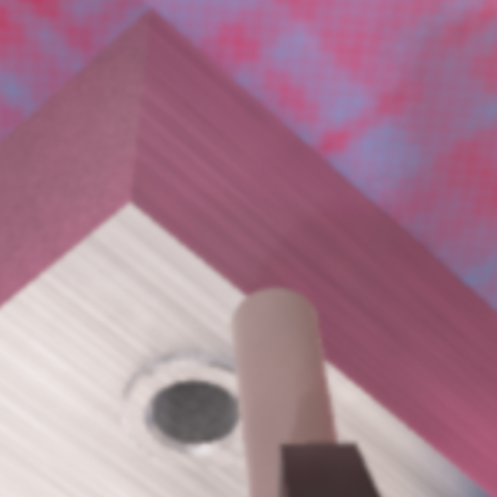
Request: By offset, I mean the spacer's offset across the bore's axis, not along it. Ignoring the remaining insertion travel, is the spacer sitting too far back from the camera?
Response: No.
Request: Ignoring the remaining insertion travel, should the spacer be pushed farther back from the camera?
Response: Yes.
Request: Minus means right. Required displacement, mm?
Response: 6.9 mm
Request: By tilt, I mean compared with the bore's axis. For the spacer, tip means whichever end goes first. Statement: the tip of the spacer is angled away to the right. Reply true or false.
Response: false
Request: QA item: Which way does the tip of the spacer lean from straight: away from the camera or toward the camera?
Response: The tip leans 2.5° away from the camera.
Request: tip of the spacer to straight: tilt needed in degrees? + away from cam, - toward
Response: -2.5°
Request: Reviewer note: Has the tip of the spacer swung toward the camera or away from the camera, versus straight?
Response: The tip has swung 2.5° away from the camera.
